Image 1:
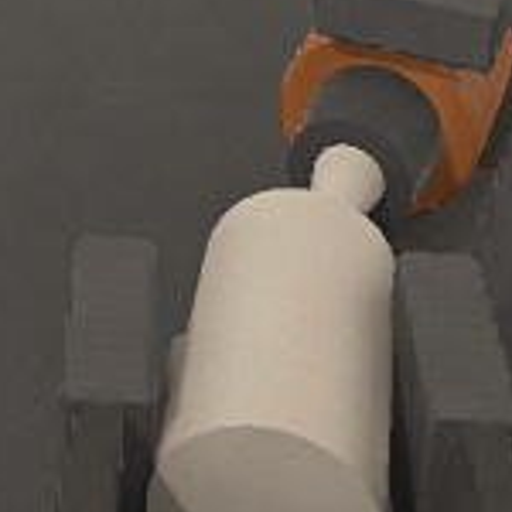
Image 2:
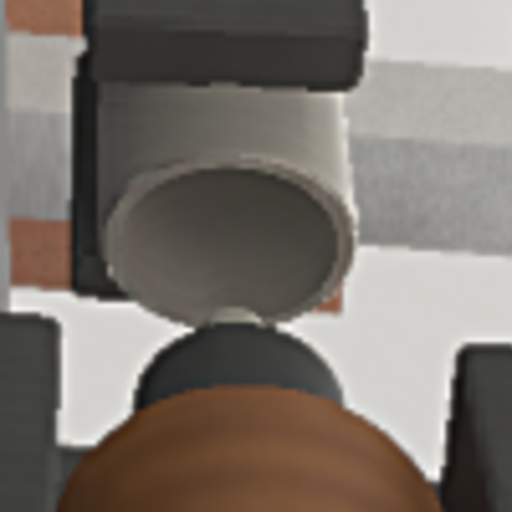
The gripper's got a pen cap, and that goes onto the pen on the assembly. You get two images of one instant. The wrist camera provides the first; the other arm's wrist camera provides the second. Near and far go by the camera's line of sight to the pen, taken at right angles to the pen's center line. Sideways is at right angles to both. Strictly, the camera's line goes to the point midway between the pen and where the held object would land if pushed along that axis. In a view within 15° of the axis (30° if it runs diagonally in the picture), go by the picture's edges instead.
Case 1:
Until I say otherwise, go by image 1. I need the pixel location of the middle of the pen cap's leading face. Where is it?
[300, 269]
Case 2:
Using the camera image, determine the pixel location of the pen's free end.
[328, 216]
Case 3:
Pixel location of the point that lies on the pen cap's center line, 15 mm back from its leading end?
[282, 392]
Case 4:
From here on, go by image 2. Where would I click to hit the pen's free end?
[232, 335]
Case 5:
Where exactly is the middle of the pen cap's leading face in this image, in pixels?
[228, 247]
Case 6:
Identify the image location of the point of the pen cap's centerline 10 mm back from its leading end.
[222, 132]
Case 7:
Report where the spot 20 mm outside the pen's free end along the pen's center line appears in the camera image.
[218, 146]
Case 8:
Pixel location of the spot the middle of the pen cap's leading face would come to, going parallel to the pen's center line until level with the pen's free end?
[234, 335]
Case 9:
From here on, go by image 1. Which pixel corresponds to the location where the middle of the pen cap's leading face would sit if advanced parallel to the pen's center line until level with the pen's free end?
[329, 215]
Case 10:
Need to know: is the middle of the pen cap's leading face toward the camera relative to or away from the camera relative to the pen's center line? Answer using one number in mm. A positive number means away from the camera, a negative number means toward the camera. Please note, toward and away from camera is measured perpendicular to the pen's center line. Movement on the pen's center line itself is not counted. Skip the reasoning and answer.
0
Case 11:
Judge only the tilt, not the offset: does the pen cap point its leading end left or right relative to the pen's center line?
left
